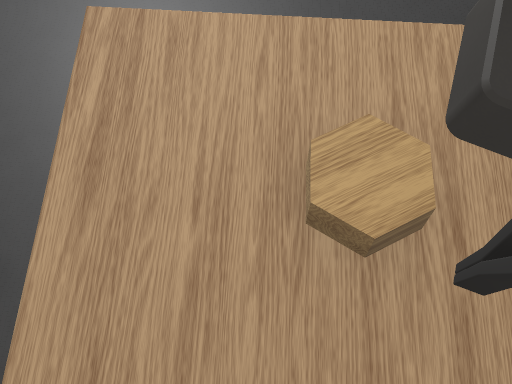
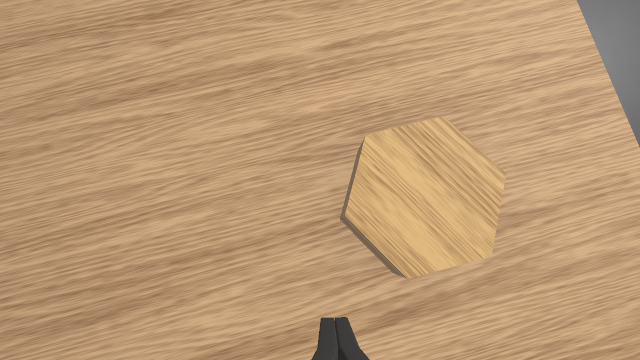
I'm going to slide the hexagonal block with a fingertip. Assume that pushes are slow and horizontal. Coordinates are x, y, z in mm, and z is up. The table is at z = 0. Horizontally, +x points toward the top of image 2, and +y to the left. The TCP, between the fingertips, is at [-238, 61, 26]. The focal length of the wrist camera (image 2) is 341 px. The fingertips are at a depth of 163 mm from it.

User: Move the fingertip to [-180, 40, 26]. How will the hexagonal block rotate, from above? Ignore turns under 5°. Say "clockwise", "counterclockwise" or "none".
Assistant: clockwise

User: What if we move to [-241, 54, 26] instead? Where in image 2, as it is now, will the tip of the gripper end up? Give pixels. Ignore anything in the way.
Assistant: [349, 345]
